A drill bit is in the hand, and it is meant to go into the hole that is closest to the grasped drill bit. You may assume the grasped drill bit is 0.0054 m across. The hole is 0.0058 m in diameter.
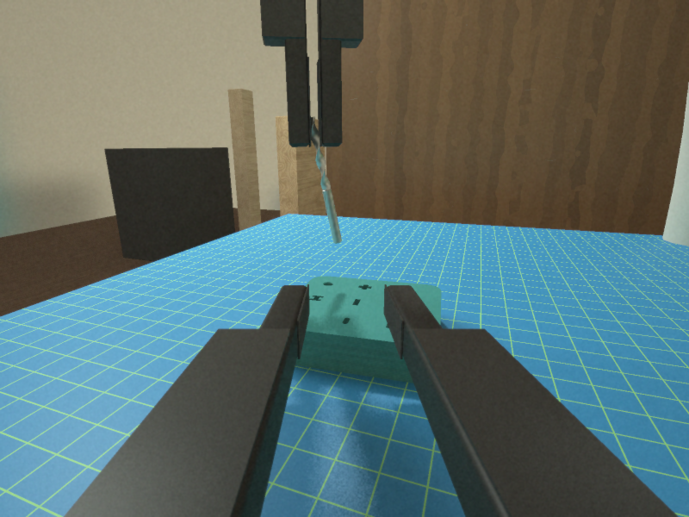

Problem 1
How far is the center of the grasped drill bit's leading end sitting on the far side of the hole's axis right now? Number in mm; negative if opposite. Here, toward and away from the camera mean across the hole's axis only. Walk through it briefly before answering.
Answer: Lower end at (337, 242), hole at (328, 283)
Gap along the axis ≈ 27.1 mm
Pushed straight in, it lands at (338, 284)
Its miss has a component of 1.0 px closer to the camera
Scale that way ≈ 0.57 px/mm
Offset = 1.0 / 0.57 = 1.8 mm
So: -1.8
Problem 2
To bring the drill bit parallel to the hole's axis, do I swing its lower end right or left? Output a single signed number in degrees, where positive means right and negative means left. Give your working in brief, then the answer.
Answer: Lower end at (337, 242)
50 mm back along its center line: (320, 158)
If it were straight, that would be at (337, 156)
The difference has a component of 17.1 px left
At about 1.78 px/mm, that's 17.1 / 1.78 = 9.6 mm
Its upper end leans asin(9.6 / 50) = 11° that way, so its lower end points right
So: -11
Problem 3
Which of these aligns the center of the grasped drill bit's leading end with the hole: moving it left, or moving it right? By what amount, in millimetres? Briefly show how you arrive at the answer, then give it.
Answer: Lower end at (337, 242), hole at (328, 283)
Gap along the axis ≈ 27.1 mm
Pushed straight in, it lands at (338, 284)
Its miss has a component of 9.8 px right
Scale that way ≈ 1.6 px/mm
Offset = 9.8 / 1.6 = 6.1 mm
So: Left, 6.1 mm
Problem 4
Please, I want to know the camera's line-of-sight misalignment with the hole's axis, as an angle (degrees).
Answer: 69°
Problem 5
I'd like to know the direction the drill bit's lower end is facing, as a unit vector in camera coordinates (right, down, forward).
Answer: [0.20, 0.93, 0.30]
